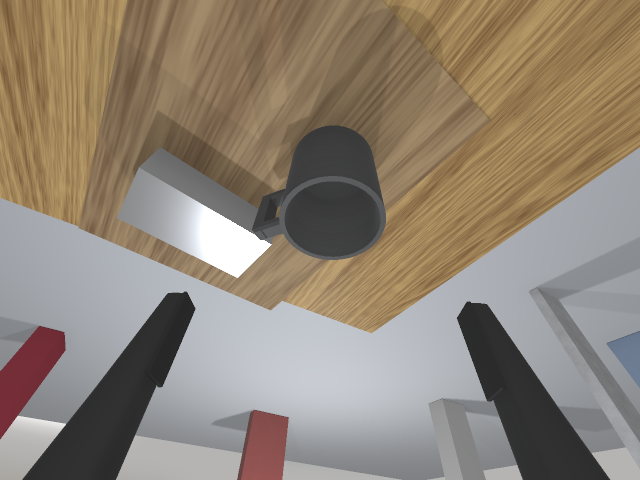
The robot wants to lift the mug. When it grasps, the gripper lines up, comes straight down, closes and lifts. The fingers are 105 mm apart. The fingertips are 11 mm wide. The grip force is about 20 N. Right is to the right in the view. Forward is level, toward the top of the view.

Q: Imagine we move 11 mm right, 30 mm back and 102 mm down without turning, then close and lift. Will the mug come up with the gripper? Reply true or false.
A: true

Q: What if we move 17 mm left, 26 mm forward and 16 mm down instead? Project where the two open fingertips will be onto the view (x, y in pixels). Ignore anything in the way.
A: (142, 222) and (423, 230)

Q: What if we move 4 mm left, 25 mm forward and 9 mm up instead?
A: (144, 274) and (484, 285)

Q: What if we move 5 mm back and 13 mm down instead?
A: (205, 283) and (446, 291)
